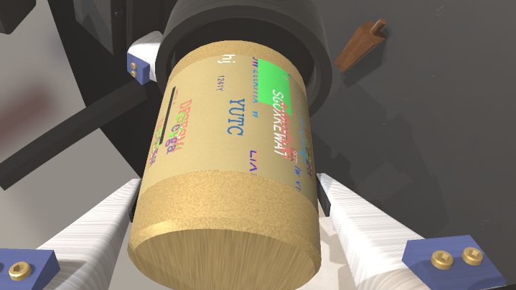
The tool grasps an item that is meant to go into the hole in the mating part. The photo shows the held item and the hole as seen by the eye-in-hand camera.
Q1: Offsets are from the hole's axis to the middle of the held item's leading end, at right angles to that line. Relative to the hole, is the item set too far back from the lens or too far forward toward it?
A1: Too far forward toward the lens, 2 mm.

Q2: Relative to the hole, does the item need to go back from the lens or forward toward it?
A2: Back from the lens, 2 mm.

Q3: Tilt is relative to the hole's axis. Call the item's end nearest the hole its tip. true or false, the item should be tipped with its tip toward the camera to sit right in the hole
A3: true

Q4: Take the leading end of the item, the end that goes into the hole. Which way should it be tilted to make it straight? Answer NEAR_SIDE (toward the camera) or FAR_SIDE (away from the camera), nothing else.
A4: NEAR_SIDE

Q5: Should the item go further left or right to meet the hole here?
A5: right
